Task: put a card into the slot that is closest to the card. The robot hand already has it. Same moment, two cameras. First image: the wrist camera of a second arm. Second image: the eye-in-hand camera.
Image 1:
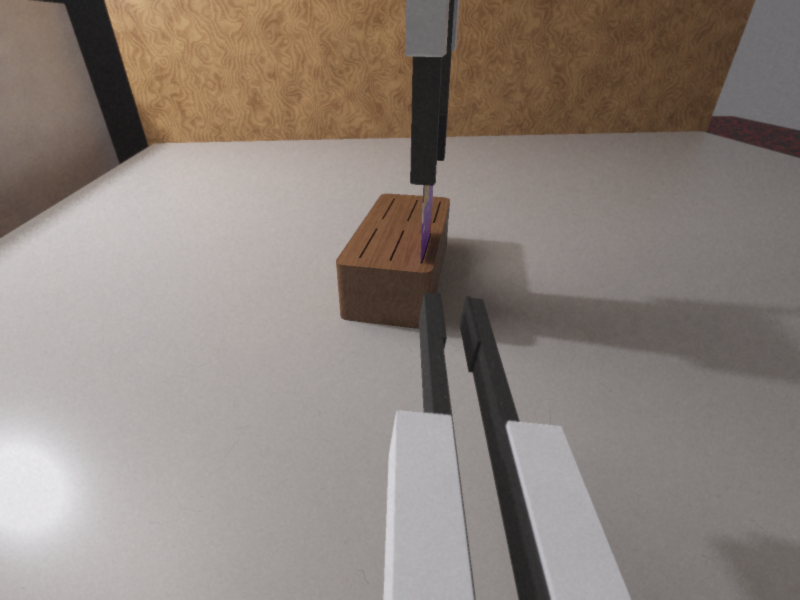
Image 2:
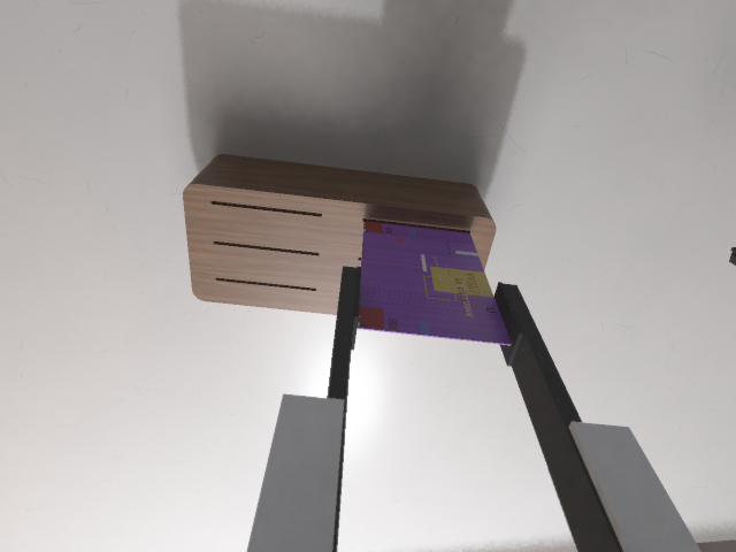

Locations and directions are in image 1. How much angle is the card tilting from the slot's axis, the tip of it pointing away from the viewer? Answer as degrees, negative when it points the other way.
-0.3
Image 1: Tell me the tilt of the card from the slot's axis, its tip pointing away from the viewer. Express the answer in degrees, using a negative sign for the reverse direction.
-0.3
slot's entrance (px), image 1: (426, 247)
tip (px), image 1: (426, 245)
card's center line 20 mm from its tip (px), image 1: (427, 220)
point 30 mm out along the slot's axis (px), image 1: (428, 209)
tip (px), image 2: (417, 227)
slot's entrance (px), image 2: (416, 226)
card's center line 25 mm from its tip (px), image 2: (421, 251)
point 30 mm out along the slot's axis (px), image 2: (421, 255)
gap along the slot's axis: 1 mm
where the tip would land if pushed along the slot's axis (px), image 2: (417, 226)
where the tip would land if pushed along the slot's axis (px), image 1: (425, 247)
